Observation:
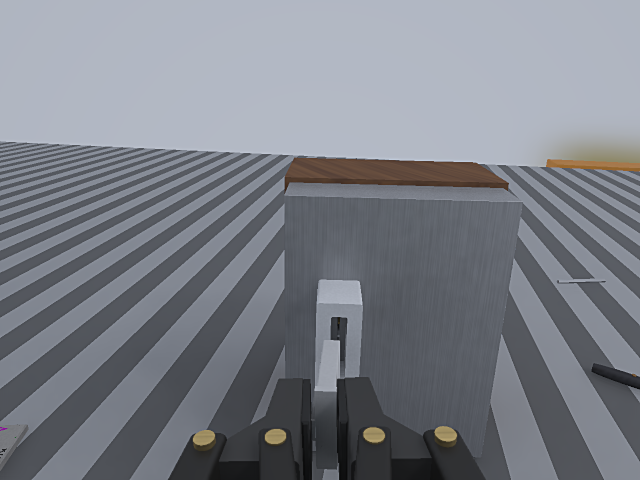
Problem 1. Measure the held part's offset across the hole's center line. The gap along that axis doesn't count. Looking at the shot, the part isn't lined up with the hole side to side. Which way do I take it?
Right
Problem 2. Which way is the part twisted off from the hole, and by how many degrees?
Counterclockwise, 2°
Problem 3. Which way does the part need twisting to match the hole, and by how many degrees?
Clockwise, 2°
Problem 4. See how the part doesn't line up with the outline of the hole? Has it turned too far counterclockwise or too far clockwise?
counterclockwise
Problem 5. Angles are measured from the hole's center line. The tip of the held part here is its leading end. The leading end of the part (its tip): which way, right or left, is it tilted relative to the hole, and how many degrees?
Right, 3°
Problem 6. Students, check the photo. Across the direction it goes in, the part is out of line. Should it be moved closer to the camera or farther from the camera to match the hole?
Farther
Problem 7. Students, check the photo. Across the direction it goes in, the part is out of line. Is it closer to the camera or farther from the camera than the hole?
Closer
